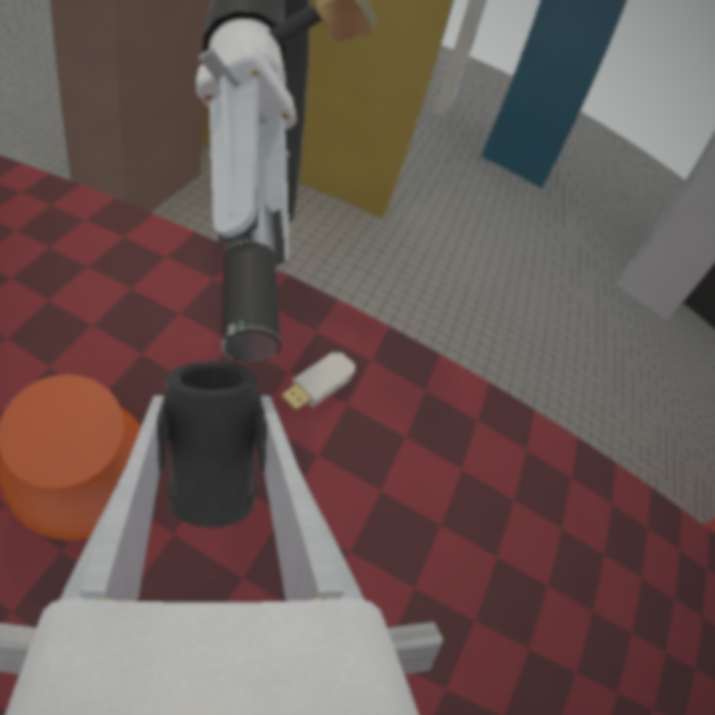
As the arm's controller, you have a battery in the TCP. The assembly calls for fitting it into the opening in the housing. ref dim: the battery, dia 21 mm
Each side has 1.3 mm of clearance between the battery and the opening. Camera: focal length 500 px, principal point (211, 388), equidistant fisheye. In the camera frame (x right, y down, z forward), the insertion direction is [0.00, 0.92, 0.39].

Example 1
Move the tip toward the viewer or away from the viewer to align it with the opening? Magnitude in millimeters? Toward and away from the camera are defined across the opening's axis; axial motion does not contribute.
2.7 mm away
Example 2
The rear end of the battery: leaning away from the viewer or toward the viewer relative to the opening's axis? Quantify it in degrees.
53 deg away
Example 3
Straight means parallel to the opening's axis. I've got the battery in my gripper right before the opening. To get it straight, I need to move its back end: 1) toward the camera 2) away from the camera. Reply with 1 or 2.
1
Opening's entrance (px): (211, 376)
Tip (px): (251, 348)
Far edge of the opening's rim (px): (213, 364)
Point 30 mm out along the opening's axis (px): (211, 295)
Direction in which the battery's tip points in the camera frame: [-0.03, 0.87, -0.49]
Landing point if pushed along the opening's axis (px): (250, 379)
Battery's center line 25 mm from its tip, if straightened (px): (252, 278)
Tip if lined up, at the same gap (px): (211, 345)
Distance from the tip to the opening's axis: 14.2 mm
